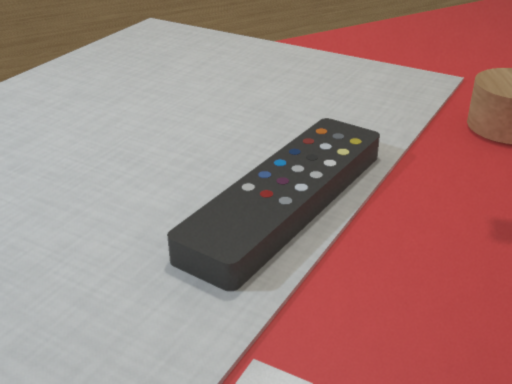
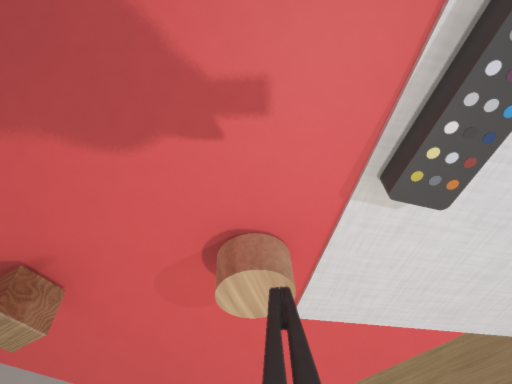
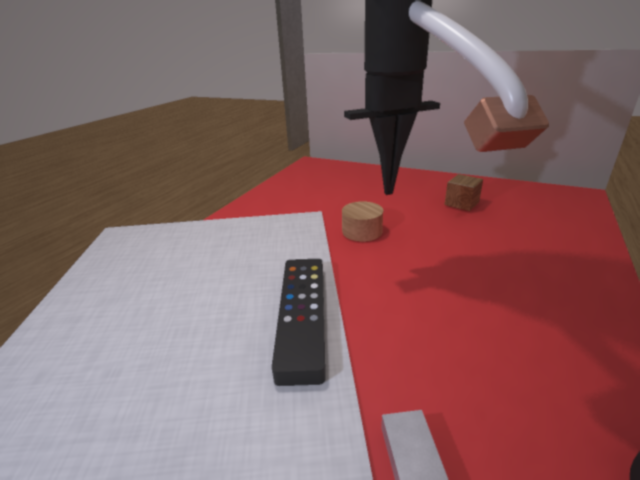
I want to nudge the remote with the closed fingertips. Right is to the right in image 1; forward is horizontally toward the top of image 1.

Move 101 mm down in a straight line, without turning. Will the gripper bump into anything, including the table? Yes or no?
Yes
